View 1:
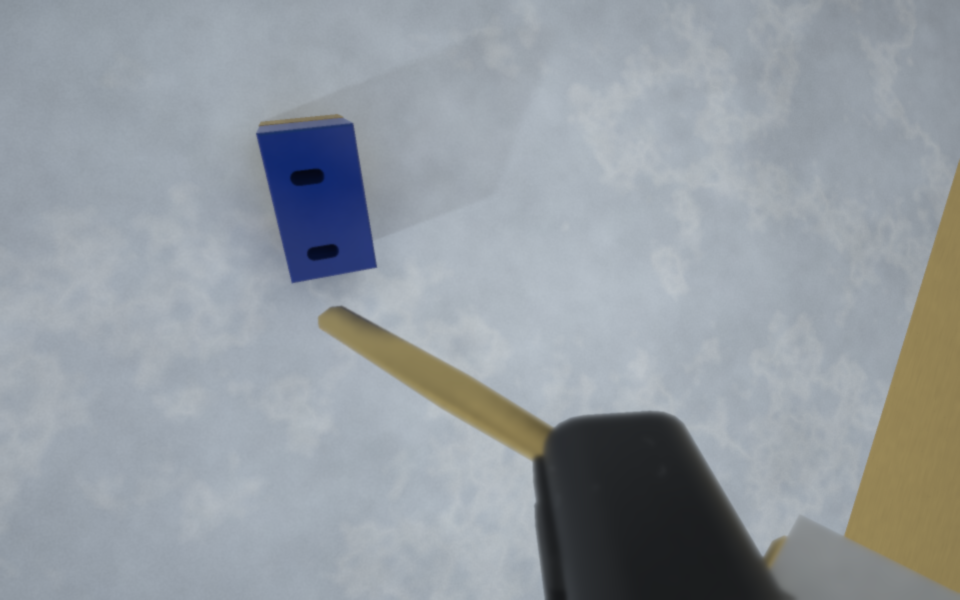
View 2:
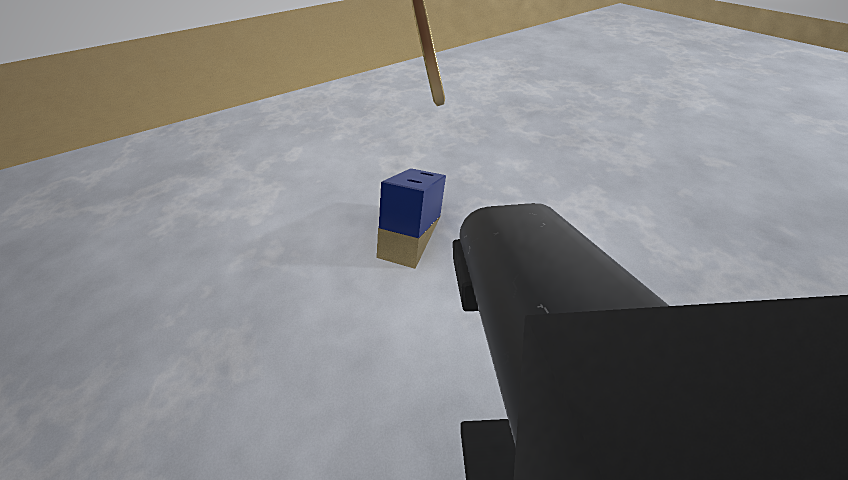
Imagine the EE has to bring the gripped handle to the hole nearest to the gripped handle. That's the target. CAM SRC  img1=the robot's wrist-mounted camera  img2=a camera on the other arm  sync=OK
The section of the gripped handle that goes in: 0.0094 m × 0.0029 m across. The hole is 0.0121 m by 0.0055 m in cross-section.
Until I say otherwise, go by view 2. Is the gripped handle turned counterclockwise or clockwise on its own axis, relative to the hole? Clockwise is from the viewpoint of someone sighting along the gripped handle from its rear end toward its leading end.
counterclockwise

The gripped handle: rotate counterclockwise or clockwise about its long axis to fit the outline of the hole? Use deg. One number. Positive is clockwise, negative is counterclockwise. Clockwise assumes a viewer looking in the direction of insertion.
20

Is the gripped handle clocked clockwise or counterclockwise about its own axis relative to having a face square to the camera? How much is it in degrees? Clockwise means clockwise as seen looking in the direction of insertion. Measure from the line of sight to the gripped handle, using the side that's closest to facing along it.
Can't tell exactly from this view: probably between 21 deg clockwise and 18 deg counterclockwise. I'd look again from closer, or from another side.
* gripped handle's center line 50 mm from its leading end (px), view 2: (424,32)
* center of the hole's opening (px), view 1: (323,252)

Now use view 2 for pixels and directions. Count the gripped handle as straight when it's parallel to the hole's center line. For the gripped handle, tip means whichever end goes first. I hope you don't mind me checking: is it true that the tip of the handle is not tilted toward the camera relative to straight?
No
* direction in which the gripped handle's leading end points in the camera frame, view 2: [0.25, 0.92, 0.30]
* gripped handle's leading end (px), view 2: (440,105)
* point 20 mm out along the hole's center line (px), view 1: (327,268)
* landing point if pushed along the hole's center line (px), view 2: (432,174)
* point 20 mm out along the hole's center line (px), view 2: (429,149)
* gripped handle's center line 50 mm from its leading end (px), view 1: (425,373)

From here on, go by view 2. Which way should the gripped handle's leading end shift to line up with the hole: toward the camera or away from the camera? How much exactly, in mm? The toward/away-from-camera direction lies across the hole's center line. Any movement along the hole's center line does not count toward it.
toward, 1.7 mm

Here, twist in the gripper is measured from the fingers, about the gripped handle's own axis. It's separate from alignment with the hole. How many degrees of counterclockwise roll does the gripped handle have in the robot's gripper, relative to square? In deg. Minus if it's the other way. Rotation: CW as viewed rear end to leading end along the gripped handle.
20
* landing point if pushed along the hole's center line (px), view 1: (315,261)
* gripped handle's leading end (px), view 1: (325,313)

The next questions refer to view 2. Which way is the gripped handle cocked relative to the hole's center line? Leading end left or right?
right
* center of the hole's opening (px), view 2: (427,174)

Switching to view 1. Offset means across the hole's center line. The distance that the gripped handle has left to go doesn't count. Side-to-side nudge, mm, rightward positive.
3.5 mm

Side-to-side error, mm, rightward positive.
-3.5 mm

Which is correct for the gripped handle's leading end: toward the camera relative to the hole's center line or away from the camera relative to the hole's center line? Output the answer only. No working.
away

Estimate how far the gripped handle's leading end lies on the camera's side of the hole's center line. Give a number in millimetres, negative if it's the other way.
-2.9
